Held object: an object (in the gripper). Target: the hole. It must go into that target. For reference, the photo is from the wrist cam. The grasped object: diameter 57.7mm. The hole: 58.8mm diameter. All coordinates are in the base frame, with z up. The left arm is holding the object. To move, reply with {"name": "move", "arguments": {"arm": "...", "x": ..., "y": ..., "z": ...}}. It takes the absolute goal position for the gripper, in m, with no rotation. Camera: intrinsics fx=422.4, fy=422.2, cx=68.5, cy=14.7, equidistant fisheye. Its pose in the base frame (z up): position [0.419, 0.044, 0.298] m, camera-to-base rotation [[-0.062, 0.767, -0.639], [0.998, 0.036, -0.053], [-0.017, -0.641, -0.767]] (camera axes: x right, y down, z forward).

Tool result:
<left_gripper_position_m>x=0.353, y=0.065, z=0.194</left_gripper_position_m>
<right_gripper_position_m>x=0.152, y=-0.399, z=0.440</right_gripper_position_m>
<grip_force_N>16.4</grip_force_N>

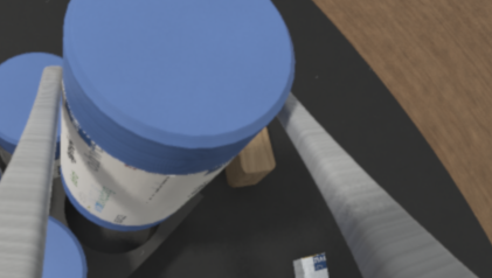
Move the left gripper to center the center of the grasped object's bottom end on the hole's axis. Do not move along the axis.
{"name": "move", "arguments": {"arm": "left", "x": 0.353, "y": 0.065, "z": 0.194}}

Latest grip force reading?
16.4 N
